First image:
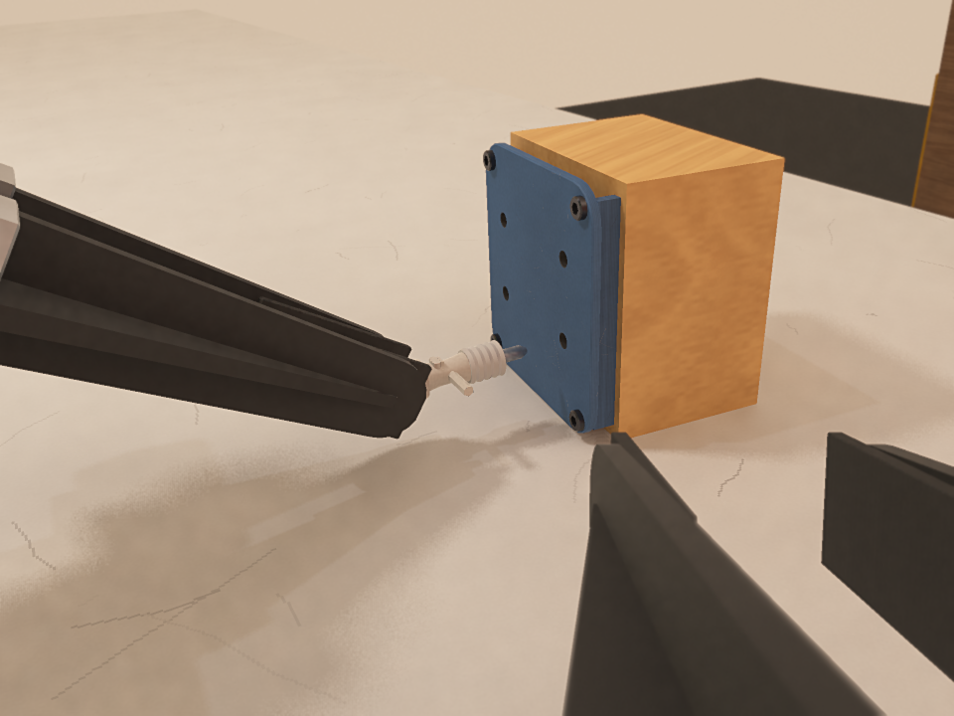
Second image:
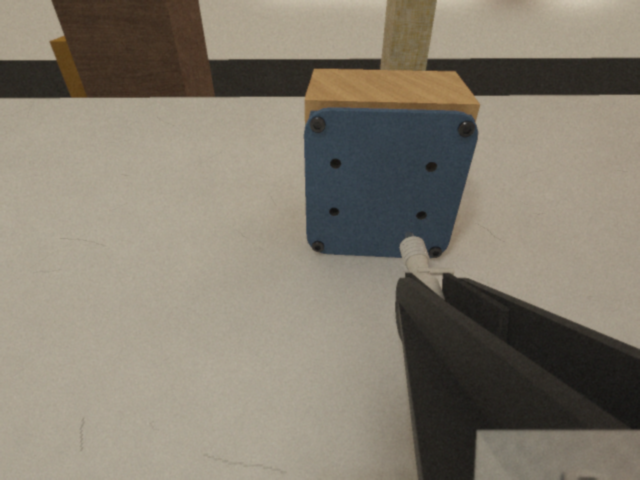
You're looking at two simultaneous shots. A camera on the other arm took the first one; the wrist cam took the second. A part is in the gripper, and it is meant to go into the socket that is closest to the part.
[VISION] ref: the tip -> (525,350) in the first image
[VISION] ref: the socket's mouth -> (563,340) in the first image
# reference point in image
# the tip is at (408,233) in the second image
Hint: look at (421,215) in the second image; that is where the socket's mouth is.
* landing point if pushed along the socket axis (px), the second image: (406,221)
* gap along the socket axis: 8.3 mm
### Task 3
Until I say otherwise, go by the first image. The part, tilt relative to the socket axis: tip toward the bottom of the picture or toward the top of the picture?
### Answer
up
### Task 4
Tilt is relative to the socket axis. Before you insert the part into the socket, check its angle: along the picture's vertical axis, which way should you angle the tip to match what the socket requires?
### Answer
Down
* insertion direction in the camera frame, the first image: [0.92, -0.21, 0.32]
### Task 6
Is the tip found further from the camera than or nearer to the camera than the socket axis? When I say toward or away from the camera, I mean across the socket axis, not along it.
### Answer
further
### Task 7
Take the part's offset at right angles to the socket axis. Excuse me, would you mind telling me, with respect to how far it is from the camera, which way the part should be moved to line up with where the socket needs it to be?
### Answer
Nearer the camera
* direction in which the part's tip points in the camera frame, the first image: [0.89, -0.24, 0.38]
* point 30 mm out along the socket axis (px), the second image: (432,261)
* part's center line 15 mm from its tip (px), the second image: (415,256)
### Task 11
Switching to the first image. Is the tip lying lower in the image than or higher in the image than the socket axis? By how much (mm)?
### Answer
0.3 mm lower
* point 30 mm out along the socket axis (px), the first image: (458,364)
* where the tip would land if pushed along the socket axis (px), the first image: (552,344)
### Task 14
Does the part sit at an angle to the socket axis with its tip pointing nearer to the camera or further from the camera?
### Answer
further
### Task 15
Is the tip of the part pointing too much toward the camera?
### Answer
No
